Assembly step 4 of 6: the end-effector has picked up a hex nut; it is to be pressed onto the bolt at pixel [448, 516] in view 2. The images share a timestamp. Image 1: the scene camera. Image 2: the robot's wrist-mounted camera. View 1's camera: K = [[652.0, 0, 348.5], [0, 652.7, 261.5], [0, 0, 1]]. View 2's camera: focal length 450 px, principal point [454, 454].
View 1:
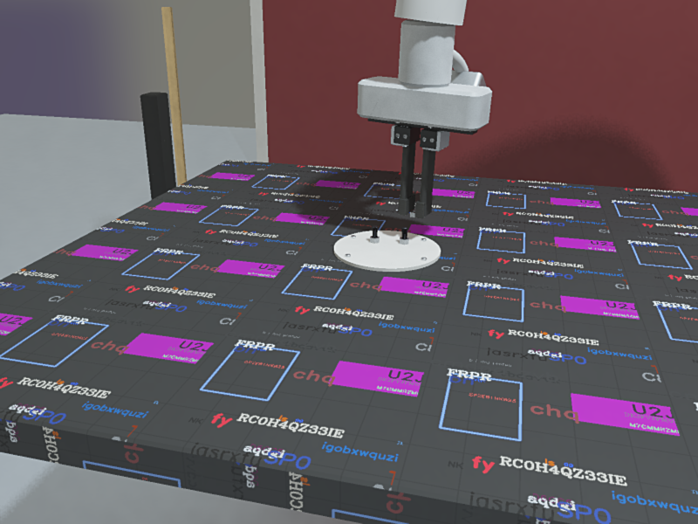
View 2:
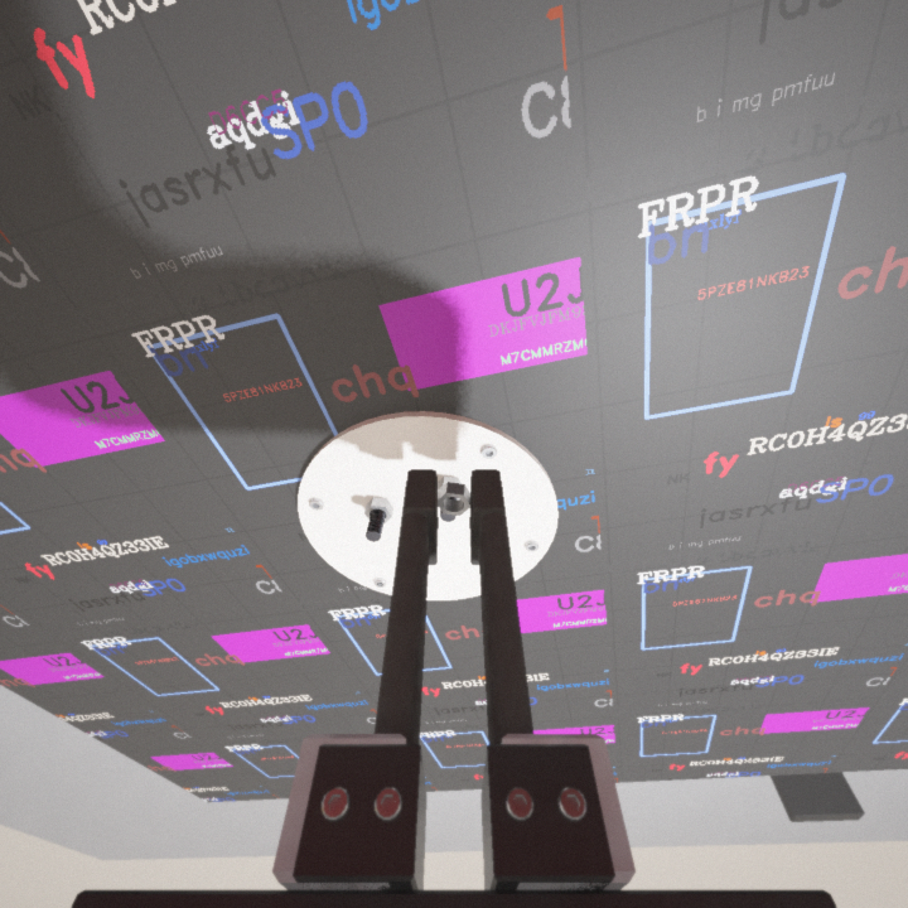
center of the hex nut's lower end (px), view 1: [414, 215]
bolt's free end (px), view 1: [404, 227]
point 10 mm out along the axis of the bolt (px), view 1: [405, 218]
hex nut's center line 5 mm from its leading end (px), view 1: [414, 211]
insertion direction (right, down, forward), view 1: [-0.01, 0.93, 0.37]
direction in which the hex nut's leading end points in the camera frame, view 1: [0.06, 0.91, 0.40]
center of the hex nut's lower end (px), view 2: [454, 492]
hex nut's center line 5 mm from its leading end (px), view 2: [453, 504]
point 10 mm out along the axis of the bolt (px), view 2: [446, 538]
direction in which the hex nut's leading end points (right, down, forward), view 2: [0.08, -0.65, 0.75]
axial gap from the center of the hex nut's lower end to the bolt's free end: 8 mm
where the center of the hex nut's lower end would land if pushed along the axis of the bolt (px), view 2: [455, 476]
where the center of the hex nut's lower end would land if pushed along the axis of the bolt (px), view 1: [414, 222]
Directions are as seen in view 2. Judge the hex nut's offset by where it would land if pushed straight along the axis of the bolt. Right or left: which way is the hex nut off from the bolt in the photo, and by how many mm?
Right, 2 mm
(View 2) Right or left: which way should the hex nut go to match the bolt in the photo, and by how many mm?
Left, 2 mm
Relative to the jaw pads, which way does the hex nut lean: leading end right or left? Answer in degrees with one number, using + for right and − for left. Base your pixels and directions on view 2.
5
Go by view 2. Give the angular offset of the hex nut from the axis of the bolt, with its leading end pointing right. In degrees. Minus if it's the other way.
3
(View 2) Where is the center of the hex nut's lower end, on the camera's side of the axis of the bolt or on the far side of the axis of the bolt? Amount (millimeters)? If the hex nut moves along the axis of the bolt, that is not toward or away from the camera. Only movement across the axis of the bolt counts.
camera's side, 19 mm
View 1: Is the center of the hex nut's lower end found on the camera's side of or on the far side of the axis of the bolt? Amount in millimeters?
far side, 16 mm
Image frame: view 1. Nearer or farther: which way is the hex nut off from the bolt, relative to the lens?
Farther
